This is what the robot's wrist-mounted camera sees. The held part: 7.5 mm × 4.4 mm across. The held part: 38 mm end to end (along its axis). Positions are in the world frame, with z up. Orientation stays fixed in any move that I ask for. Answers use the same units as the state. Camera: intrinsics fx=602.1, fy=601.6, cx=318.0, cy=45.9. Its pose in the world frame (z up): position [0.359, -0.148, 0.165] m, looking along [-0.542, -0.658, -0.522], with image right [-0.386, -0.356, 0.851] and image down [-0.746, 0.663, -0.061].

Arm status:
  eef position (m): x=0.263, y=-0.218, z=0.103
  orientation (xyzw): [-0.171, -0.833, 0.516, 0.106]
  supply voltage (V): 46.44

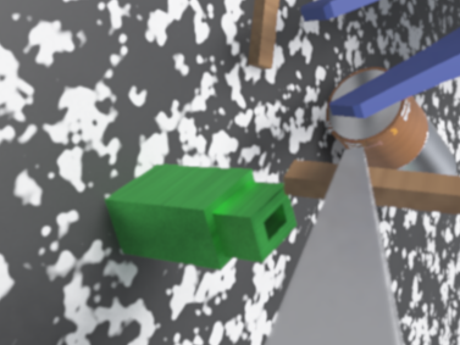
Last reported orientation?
[-0.171, -0.833, 0.516, 0.106]
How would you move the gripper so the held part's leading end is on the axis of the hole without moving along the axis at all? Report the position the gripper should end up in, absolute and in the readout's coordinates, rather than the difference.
x=0.257, y=-0.211, z=0.103
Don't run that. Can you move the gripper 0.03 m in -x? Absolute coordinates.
x=0.233, y=-0.218, z=0.103
